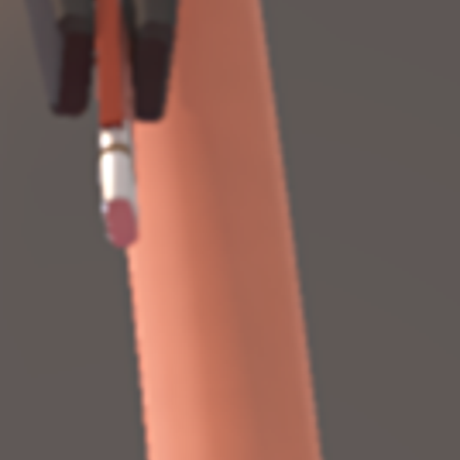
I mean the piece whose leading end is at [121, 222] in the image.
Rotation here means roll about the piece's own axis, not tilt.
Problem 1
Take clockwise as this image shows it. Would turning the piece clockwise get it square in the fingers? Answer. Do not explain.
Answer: Yes

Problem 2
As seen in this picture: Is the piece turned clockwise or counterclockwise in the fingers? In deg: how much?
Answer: Counterclockwise, 17°

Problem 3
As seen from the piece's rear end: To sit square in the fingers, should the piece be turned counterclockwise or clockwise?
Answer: Counterclockwise

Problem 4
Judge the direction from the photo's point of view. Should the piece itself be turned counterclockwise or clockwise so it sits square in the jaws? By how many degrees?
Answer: Clockwise, 17°
